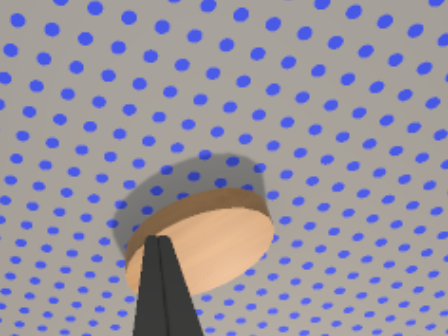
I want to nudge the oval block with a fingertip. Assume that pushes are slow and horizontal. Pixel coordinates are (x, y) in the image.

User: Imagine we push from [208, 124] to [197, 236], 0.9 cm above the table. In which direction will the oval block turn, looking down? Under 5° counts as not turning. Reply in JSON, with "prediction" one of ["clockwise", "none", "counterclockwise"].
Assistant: {"prediction": "none"}

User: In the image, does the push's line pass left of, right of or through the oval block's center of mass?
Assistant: Through it

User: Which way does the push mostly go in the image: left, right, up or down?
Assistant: down
